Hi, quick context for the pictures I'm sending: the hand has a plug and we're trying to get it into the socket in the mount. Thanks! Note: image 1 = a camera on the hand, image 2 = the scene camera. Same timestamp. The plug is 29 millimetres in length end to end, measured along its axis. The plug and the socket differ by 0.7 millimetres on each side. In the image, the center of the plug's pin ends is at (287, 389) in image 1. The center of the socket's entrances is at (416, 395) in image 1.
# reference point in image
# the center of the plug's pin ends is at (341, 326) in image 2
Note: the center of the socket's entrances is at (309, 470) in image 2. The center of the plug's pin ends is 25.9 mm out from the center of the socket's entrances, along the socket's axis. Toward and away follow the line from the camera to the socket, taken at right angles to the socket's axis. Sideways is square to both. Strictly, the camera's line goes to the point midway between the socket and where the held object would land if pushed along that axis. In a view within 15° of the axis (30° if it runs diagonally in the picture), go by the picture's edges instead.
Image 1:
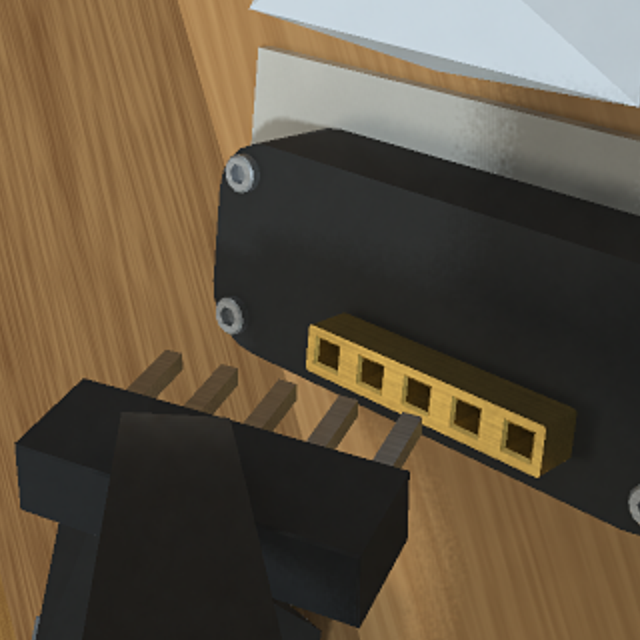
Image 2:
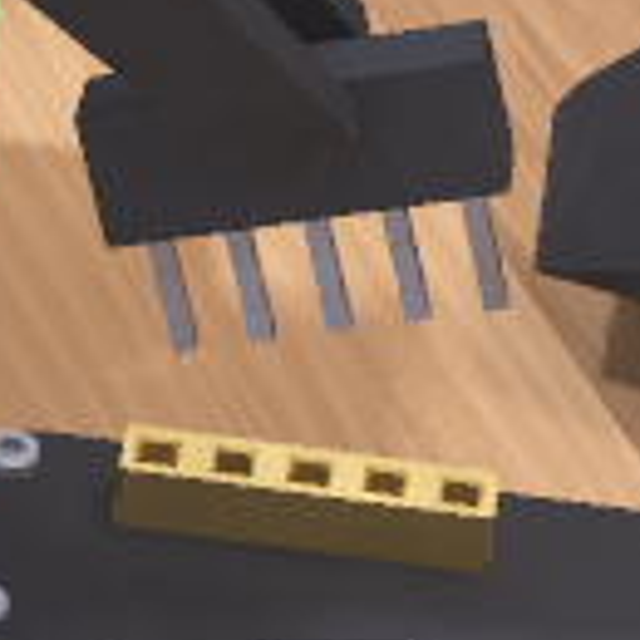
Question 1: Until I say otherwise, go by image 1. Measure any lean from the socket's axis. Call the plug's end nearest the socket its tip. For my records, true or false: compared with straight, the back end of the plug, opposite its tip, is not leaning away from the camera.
True

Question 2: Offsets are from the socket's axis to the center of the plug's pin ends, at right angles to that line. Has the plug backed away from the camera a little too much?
No

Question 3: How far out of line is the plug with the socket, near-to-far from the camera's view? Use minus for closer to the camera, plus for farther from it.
-3.9 mm

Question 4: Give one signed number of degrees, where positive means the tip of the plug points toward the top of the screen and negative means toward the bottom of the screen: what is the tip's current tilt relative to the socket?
18

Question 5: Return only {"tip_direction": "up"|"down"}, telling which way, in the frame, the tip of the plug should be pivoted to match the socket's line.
{"tip_direction": "down"}

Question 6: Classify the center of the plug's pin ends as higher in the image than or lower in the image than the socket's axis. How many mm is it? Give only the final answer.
7.2 mm higher

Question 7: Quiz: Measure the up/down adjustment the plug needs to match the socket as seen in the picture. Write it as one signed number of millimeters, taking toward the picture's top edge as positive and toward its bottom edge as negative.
-7.2 mm
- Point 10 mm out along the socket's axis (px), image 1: (371, 416)
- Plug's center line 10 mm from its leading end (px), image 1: (253, 433)
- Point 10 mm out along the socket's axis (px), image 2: (318, 396)
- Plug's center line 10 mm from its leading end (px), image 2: (320, 239)
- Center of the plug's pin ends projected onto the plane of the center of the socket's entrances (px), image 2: (317, 522)
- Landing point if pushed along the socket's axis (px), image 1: (412, 338)

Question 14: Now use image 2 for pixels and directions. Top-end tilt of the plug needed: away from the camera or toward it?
The top end needs tilting 9° toward the camera.
